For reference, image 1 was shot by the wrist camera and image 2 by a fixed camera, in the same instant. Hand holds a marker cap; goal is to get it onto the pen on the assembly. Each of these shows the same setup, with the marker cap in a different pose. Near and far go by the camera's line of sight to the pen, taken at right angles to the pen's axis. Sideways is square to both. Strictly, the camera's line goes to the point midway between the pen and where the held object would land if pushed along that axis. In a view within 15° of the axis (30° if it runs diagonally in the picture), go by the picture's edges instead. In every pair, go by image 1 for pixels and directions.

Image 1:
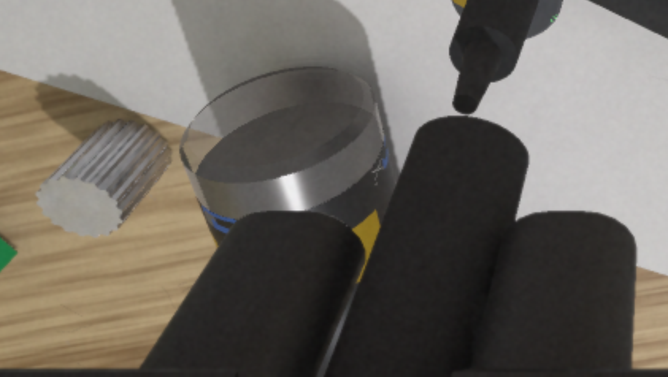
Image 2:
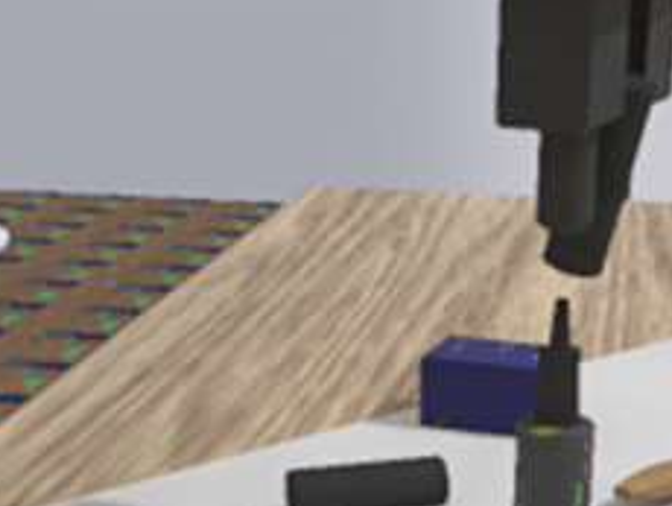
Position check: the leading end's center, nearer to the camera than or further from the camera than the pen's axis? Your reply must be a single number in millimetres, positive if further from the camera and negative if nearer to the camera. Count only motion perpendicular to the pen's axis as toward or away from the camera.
+0.2

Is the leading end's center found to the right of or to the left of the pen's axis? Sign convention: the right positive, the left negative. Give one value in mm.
+2.6
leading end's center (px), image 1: (472, 149)
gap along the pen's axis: 6.9 mm

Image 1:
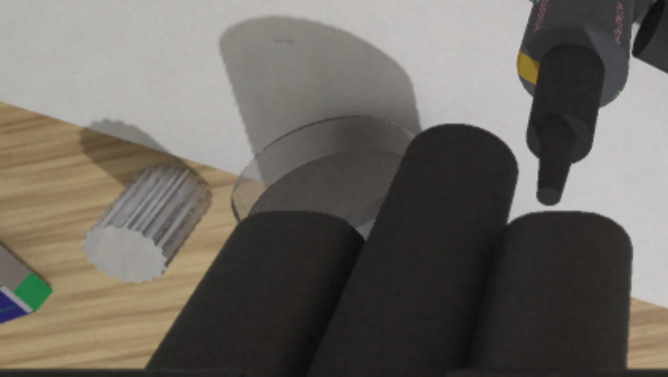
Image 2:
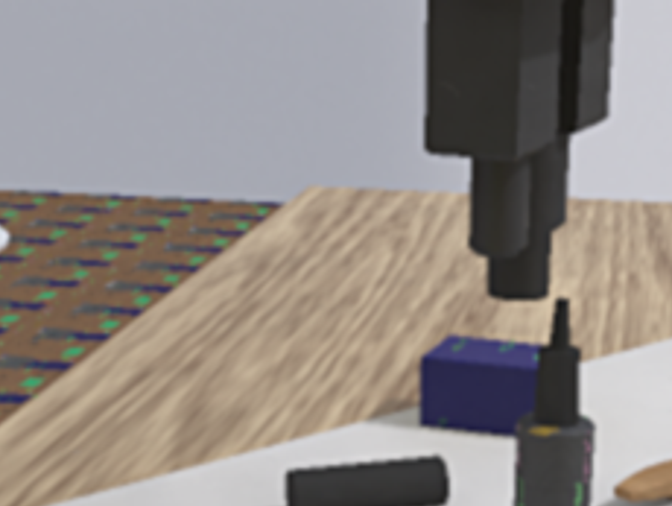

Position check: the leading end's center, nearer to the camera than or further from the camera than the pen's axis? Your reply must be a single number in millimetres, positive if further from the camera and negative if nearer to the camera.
-4.1

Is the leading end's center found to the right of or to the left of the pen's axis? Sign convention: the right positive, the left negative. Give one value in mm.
-10.9
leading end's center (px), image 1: (462, 166)
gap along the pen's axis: 2.2 mm
